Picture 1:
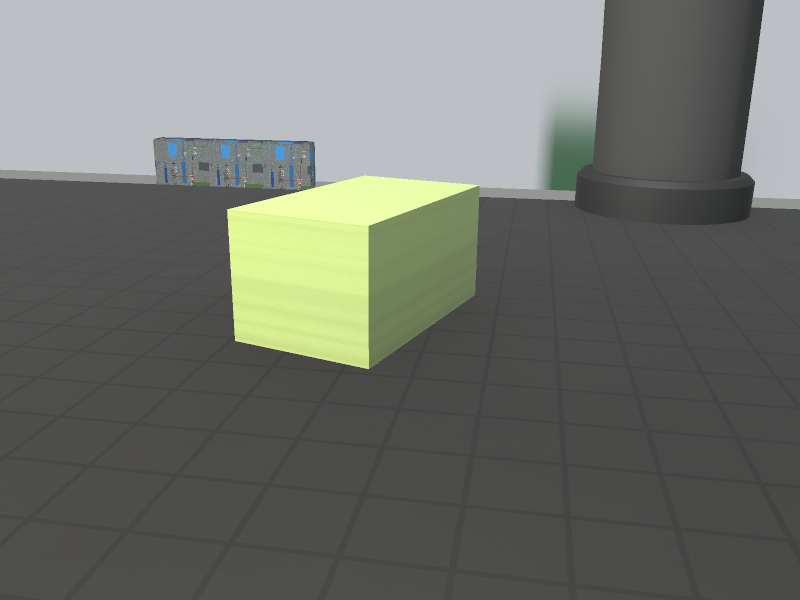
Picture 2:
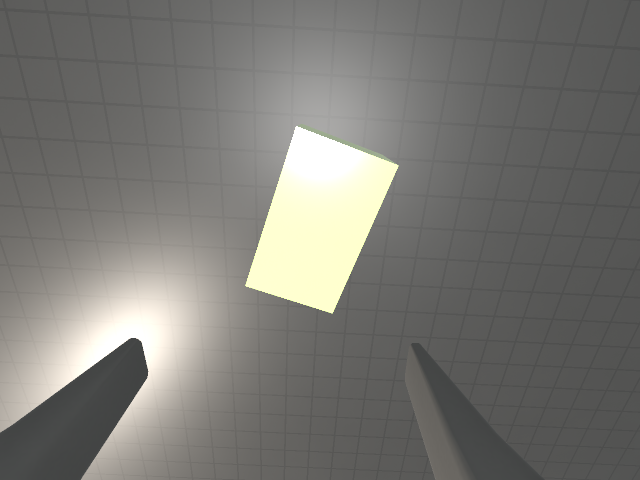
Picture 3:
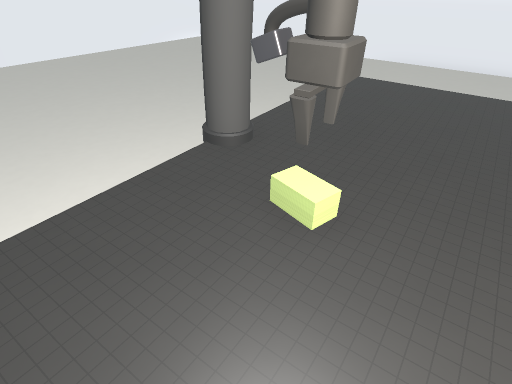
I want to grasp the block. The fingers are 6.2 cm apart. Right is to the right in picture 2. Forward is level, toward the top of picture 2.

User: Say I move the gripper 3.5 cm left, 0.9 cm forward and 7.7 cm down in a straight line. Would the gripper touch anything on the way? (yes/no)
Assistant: yes
